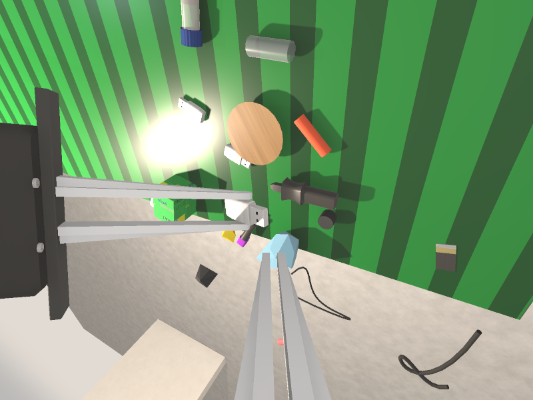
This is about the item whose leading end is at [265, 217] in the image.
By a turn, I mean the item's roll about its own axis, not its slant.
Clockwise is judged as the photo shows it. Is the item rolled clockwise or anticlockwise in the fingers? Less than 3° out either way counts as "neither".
Anticlockwise
